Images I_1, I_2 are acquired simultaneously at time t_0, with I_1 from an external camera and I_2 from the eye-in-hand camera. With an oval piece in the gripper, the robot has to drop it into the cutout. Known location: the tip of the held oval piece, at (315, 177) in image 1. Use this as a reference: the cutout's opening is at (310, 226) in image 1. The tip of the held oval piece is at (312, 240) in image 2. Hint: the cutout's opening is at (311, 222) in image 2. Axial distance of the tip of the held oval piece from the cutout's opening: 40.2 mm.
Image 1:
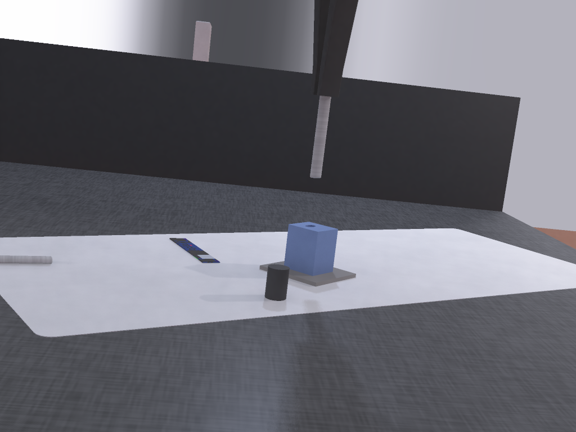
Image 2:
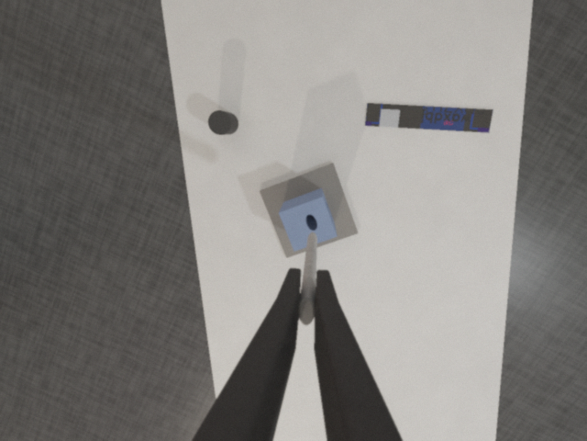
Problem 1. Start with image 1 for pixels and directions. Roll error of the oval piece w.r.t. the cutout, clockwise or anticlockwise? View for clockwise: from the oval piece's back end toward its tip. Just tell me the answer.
clockwise

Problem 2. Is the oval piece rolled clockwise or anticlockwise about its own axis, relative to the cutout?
clockwise

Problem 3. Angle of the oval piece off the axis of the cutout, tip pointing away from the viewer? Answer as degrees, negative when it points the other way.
1
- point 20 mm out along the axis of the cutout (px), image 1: (313, 202)
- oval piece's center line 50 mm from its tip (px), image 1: (323, 116)
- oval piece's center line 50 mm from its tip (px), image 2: (309, 277)
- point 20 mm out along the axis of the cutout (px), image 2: (311, 230)
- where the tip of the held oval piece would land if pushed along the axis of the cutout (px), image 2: (312, 222)
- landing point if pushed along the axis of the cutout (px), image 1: (309, 225)
